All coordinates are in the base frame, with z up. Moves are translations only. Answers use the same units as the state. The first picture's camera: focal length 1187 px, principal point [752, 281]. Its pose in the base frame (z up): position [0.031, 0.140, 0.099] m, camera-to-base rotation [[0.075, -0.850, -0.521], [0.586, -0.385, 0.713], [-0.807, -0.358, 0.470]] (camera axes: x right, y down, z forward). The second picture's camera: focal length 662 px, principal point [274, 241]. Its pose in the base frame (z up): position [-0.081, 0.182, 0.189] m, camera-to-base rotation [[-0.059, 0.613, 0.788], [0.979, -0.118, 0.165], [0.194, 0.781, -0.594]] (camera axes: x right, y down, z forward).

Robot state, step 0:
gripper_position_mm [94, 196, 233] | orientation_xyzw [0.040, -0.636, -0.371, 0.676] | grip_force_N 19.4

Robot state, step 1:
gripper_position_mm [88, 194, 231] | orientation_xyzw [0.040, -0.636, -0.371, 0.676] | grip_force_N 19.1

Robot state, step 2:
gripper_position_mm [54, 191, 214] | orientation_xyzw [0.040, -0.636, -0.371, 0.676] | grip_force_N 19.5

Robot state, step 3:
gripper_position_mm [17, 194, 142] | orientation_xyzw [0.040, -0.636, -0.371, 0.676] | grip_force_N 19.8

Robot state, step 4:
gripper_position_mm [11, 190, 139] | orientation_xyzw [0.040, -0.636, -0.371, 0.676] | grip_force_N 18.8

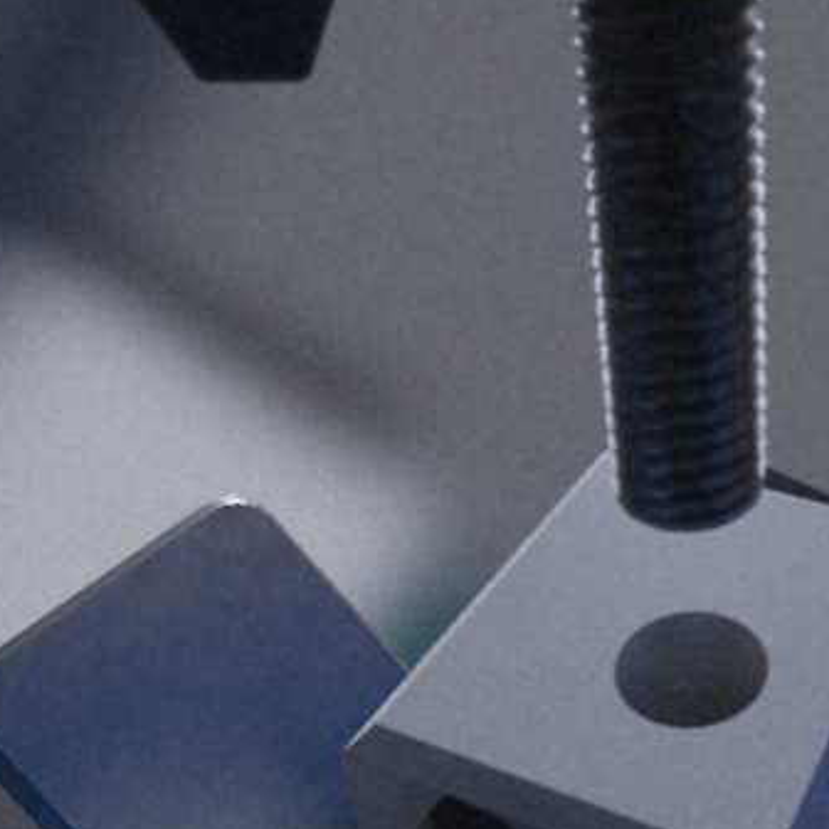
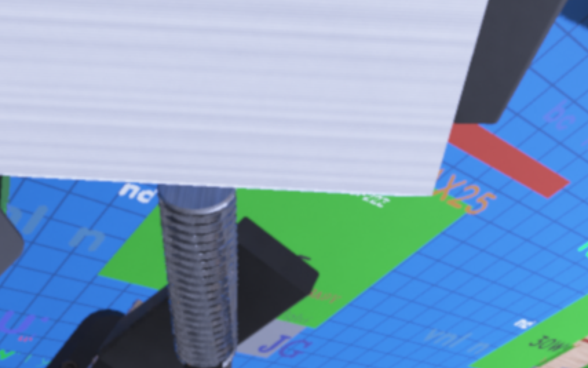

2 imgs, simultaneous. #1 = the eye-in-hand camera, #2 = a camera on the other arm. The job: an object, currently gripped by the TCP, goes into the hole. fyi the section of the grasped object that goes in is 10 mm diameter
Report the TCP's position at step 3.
[17, 194, 142]
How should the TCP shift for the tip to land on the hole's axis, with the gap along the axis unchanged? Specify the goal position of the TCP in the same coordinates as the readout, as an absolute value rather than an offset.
[11, 190, 139]
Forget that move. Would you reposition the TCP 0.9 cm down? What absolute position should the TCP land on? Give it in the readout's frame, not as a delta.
[11, 190, 130]
